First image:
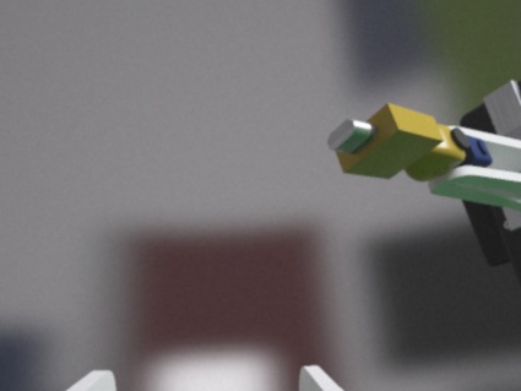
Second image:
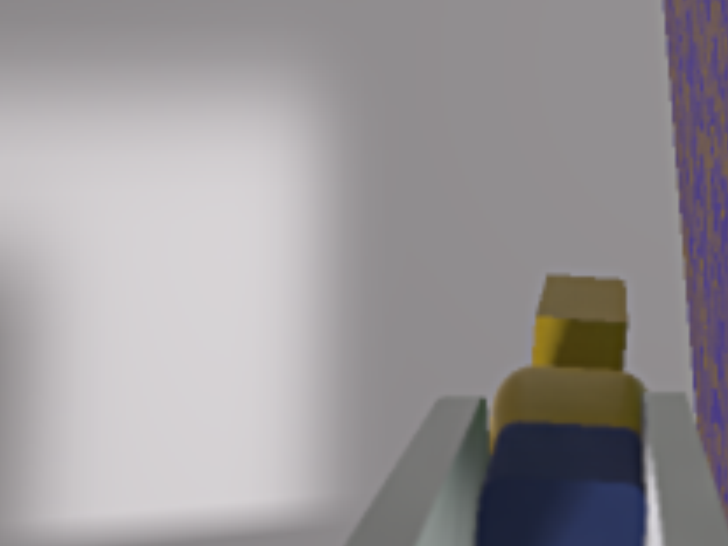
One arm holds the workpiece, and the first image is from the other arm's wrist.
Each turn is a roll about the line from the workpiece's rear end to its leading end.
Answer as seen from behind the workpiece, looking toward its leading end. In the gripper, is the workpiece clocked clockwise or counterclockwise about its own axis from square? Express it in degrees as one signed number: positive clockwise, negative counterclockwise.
5
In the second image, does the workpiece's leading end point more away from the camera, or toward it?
away
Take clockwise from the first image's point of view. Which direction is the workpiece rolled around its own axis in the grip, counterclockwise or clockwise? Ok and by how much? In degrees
5° counterclockwise
